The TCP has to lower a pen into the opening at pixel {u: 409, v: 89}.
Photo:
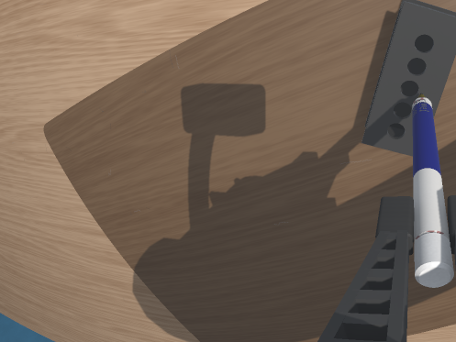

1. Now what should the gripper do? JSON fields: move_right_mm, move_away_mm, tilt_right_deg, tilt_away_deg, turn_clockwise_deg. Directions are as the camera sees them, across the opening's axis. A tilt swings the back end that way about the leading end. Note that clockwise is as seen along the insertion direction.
{"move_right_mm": -6.2, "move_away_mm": -2.1, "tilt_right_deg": 1, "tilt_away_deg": 0, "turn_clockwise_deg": 0}
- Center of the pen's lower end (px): (421, 93)
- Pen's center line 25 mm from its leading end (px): (422, 111)
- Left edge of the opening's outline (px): (400, 90)
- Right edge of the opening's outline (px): (418, 88)
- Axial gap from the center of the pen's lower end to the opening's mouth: 3.3 mm
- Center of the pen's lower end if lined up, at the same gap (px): (409, 91)
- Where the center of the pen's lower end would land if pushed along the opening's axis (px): (421, 91)
